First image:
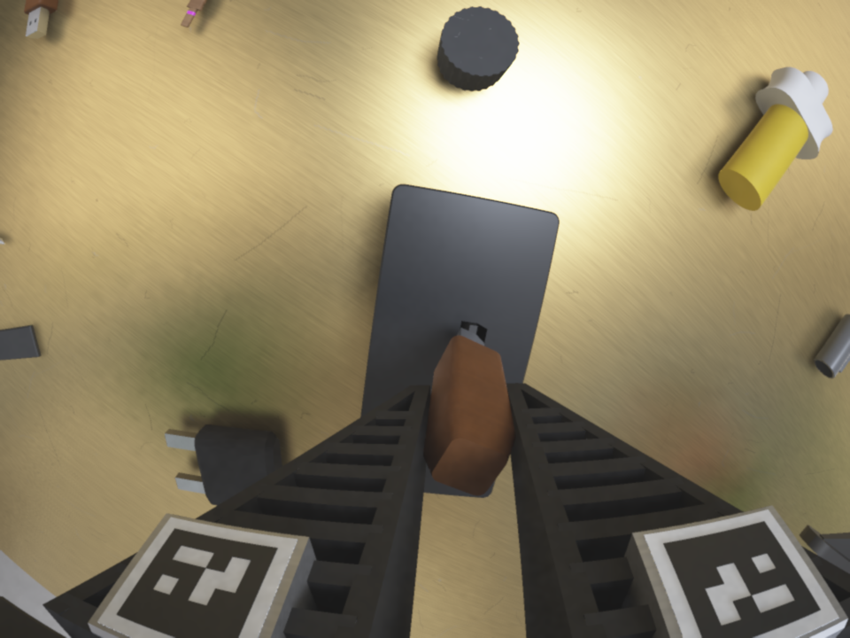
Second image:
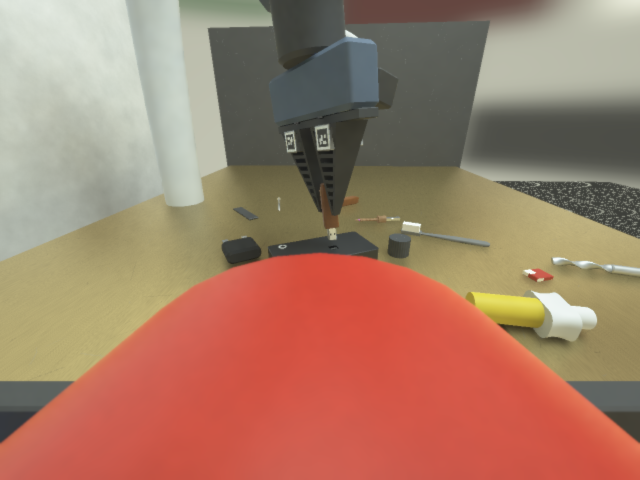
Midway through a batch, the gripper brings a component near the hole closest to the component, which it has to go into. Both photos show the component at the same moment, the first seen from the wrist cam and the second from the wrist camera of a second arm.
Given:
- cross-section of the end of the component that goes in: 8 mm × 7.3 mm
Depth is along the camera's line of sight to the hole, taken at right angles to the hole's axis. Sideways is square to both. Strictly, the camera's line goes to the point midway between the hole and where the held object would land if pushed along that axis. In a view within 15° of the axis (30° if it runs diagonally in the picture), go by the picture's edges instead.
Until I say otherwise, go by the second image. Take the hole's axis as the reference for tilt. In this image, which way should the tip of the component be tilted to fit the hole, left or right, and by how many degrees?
Left, 6 degrees

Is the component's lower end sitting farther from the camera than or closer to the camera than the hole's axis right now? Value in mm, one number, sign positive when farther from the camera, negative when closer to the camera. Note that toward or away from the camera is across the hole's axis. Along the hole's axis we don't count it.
+2.2

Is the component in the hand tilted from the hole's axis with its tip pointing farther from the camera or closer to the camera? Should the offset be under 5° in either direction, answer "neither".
neither

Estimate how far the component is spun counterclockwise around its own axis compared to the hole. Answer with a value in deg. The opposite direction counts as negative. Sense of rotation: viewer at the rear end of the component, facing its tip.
-15
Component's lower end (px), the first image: [466, 345]
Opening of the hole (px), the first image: [472, 337]
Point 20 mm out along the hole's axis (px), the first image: [483, 363]
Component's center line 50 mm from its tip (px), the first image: [469, 465]
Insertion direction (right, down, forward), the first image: [-0.03, -0.27, 0.96]
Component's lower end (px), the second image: [332, 238]
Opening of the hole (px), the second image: [333, 247]
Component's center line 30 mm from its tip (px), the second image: [329, 207]
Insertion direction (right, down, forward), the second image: [0.00, 0.91, 0.41]
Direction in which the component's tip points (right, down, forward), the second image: [0.11, 0.93, 0.35]
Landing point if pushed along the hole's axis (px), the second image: [332, 246]
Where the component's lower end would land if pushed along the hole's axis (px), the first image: [463, 336]

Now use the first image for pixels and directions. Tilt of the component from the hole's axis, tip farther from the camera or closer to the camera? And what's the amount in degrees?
Closer, 1°
